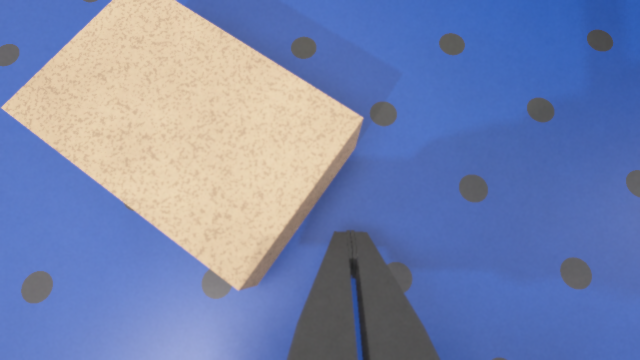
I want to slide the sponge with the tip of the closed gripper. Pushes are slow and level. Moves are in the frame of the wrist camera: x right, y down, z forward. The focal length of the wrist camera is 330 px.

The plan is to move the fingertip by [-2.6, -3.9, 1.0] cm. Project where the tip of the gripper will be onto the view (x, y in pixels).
[282, 137]

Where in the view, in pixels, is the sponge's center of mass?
[196, 130]

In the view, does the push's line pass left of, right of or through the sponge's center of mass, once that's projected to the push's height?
Right of it

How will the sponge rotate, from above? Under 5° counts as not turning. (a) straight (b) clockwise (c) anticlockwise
c
